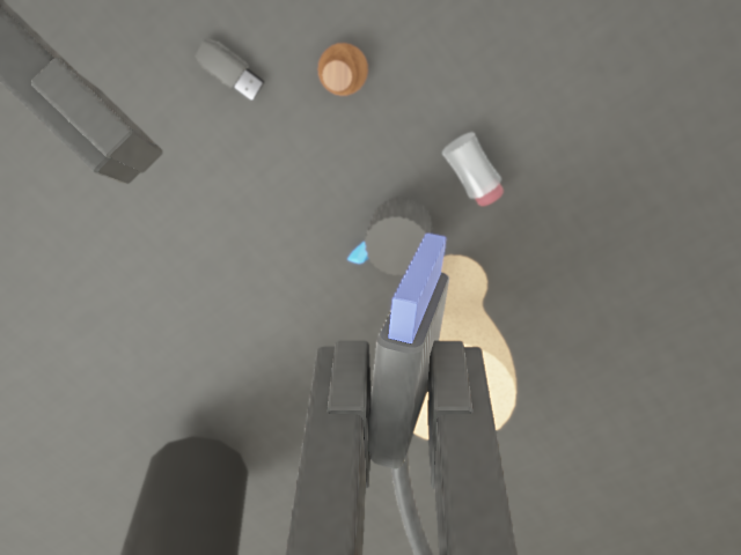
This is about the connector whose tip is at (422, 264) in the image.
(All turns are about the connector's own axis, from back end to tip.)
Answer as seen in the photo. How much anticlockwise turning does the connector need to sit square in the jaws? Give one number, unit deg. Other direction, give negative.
15
